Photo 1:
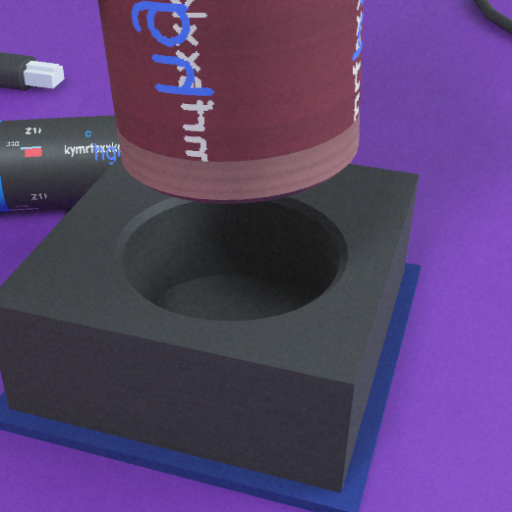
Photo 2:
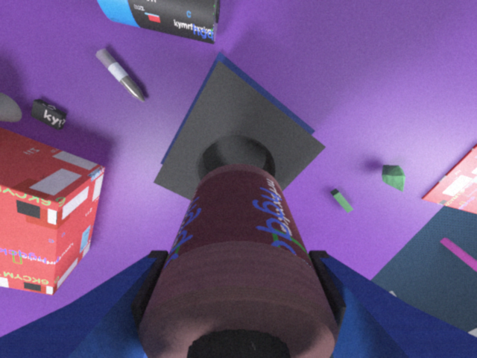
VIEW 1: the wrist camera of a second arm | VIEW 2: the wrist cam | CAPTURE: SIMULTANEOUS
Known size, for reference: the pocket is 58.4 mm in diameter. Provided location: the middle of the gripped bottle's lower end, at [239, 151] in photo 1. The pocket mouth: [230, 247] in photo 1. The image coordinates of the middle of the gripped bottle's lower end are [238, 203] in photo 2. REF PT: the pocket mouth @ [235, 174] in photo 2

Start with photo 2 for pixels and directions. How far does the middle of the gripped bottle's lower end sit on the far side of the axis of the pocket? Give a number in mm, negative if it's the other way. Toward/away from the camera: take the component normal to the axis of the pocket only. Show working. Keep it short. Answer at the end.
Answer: Photo 2: leading end at [238, 203], pocket at [235, 174]
Photo 1: leading end at [239, 151], pocket at [230, 247]
Let g be the gap along the axis, d the offset away from photo 2's camera, and s the offset to the right in photo 2
s ≈ 0.8 mm
In photo 2 it looks 18.7 mm out along the axis: 0.5 g + 0.87 d - 0.01 s = 18.7
In photo 1 it looks 23.2 mm out along the axis: 0.83 g - 0.53 d + 0.19 s = 23.2
Solving: g = 30.4 mm, d = 4.1 mm
Answer: 4.1
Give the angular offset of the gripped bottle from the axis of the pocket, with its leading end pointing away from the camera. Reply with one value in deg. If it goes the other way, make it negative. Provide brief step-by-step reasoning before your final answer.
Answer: If it were straight, the gripped bottle would be seen about 39° from end-on
It's seen about 35° from end-on
Its back end leans 39 - 35 = 4° nearer to the camera, so its leading end points further from the camera
Answer: 4
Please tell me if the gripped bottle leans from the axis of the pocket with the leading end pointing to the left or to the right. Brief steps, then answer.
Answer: Leading end at [238, 203]
50 mm back along its center line: [238, 276]
If it were straight, that would be at [243, 281]
The difference has a component of 4.8 px to the left
At about 2.49 px/mm, that's 4.8 / 2.49 = 1.9 mm
Its back end leans asin(1.9 / 50) = 2° that way, so its leading end points to the right
Answer: Right
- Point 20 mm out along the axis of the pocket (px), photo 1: [230, 181]
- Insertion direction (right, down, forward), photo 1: [0.00, 0.79, 0.61]
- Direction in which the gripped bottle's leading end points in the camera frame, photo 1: [0.06, 0.82, 0.57]
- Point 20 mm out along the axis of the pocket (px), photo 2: [236, 188]
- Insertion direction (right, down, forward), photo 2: [-0.04, -0.52, 0.85]
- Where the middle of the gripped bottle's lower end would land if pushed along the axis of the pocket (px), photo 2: [236, 178]
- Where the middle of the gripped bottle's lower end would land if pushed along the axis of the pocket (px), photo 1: [239, 255]
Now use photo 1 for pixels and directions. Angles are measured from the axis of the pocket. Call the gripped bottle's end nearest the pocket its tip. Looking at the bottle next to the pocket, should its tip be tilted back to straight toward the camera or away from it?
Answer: Its tip should be tilted back away from the camera.
